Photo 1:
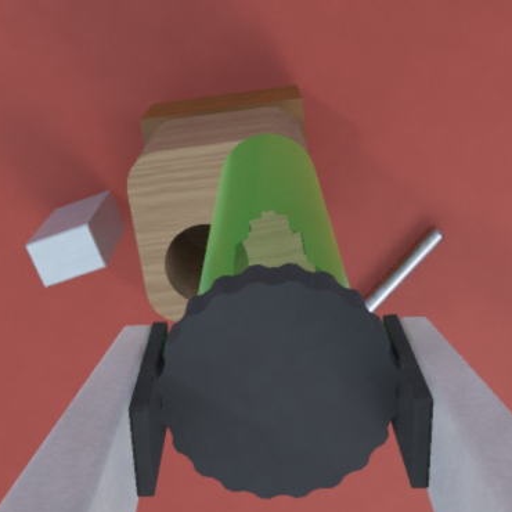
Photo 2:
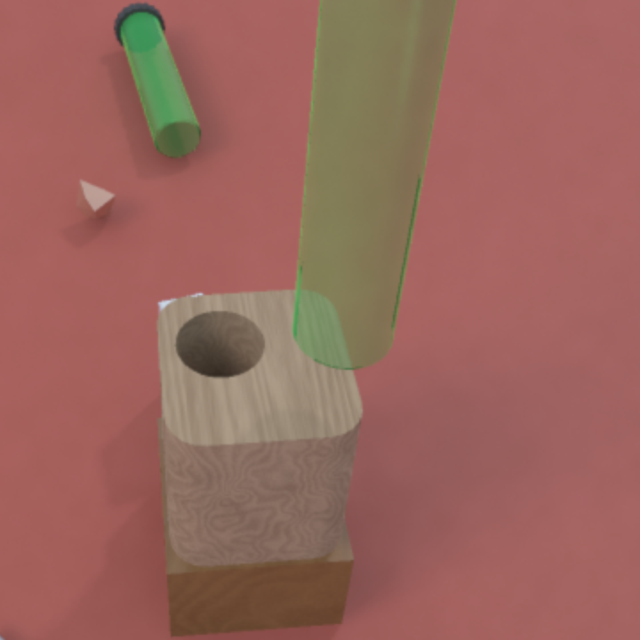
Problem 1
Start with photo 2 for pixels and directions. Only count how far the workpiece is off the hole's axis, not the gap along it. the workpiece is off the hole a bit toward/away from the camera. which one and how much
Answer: toward, 17 mm
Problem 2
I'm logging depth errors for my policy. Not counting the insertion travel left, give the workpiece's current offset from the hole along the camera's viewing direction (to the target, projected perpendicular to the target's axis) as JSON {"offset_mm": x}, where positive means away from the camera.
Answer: {"offset_mm": -17}
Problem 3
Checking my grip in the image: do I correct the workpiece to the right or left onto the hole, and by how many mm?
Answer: Left, 34 mm
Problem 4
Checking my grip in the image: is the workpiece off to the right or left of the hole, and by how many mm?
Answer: Right, 34 mm
